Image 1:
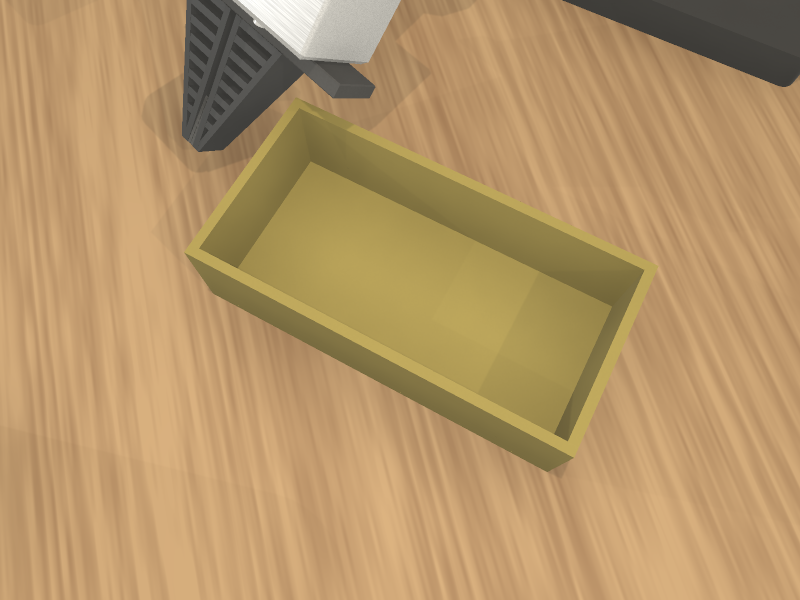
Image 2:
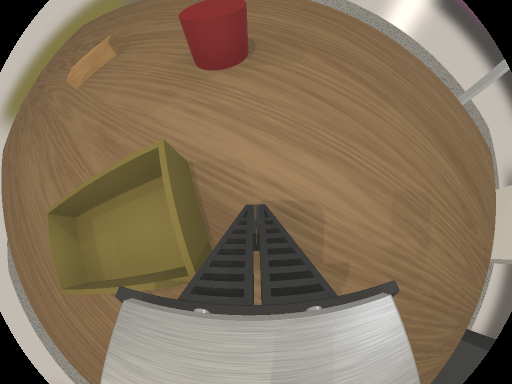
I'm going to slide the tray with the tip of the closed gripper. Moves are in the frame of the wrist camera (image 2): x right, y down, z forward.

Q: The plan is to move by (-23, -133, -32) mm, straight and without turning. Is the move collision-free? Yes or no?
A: Yes

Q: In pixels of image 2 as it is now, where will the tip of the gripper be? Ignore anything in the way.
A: (221, 16)

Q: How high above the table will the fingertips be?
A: 70 mm

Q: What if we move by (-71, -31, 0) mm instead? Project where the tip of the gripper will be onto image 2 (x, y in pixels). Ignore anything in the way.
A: (154, 167)

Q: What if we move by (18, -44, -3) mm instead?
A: (284, 142)

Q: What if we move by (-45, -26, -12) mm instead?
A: (178, 170)

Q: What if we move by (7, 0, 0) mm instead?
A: (267, 213)
